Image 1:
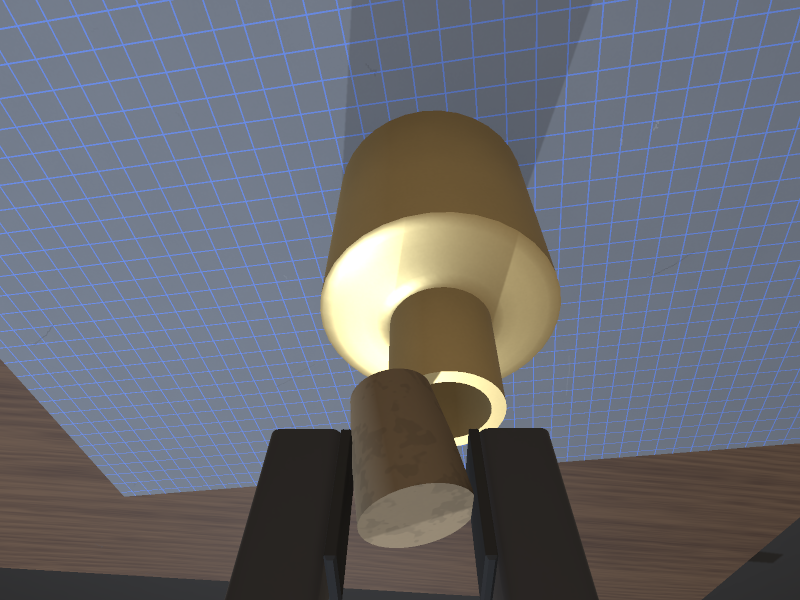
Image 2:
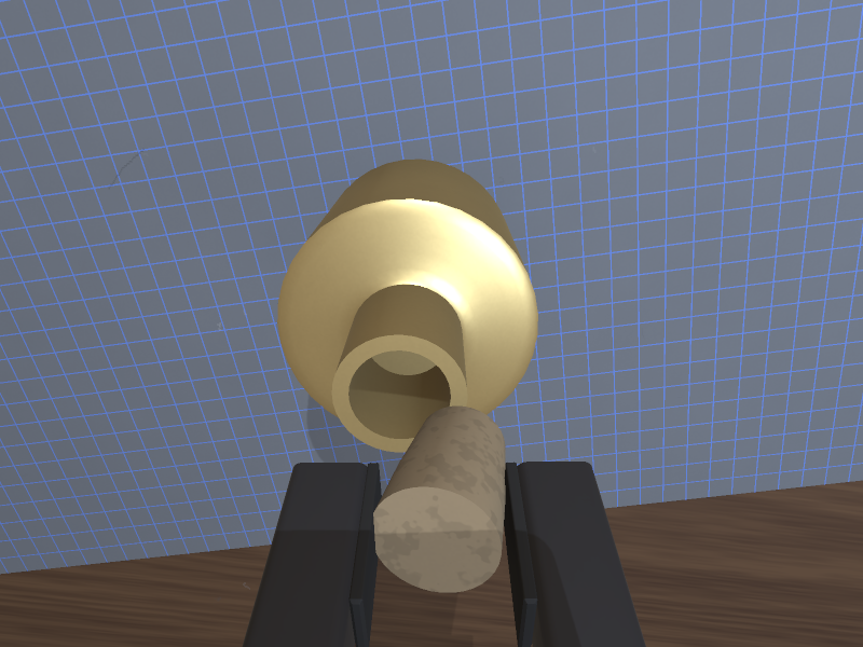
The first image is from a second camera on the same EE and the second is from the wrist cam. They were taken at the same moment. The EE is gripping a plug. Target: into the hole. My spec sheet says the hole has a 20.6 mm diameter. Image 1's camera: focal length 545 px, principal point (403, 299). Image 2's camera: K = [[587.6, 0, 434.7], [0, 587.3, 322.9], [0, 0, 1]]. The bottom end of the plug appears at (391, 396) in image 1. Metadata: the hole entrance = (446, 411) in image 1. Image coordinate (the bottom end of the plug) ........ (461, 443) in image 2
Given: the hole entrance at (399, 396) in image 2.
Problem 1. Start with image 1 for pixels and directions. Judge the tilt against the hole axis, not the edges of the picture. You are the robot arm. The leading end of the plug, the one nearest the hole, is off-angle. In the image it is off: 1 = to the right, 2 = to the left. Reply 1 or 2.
2
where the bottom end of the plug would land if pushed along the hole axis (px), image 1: (391, 385)

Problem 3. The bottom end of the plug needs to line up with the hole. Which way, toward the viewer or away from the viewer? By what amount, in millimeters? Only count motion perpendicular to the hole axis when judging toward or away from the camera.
away, 9.5 mm

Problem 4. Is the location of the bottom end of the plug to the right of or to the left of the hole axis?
left
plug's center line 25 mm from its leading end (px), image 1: (414, 503)
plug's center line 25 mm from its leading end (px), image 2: (437, 530)
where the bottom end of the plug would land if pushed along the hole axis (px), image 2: (461, 434)
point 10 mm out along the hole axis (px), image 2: (396, 424)
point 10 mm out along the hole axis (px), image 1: (449, 448)
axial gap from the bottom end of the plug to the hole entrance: 3.2 mm

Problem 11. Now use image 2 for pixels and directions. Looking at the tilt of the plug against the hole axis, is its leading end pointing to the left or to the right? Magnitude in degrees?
right, 11 degrees

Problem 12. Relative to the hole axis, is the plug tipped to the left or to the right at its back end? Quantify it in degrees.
left, 11 degrees
